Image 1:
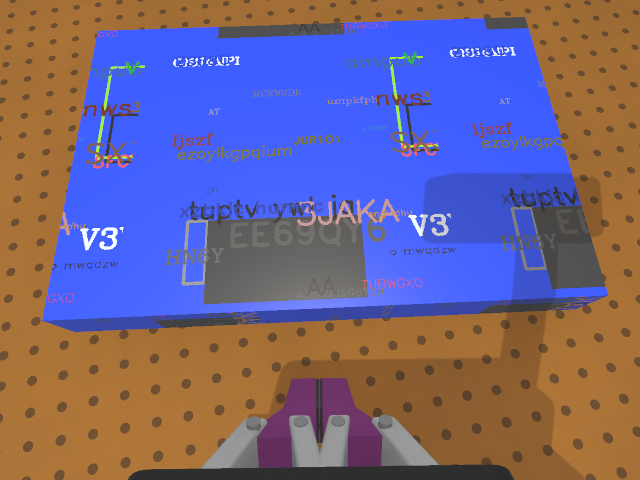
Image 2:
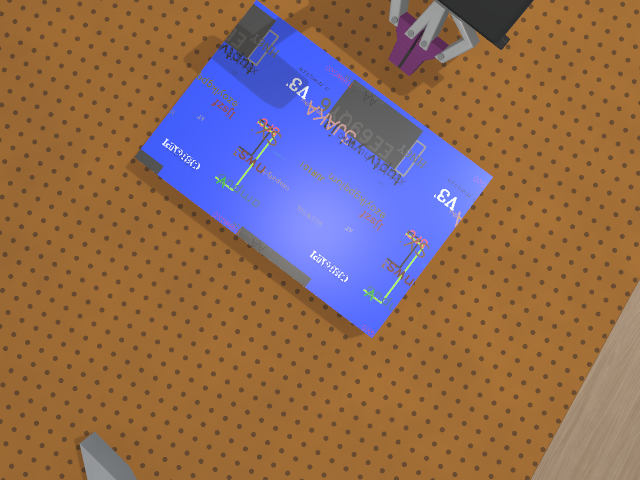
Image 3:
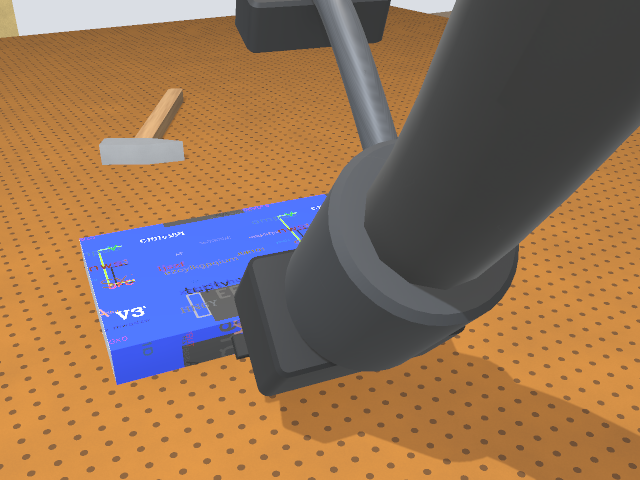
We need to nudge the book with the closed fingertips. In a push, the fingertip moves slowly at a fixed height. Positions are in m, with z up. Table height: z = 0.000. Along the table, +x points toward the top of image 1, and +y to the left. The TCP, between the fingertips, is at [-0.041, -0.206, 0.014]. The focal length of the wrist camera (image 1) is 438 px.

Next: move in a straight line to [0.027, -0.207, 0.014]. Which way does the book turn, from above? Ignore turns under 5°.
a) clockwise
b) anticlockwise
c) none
c

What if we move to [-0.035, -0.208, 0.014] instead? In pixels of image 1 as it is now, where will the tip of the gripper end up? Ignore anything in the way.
[322, 379]

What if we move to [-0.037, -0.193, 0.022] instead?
[284, 382]
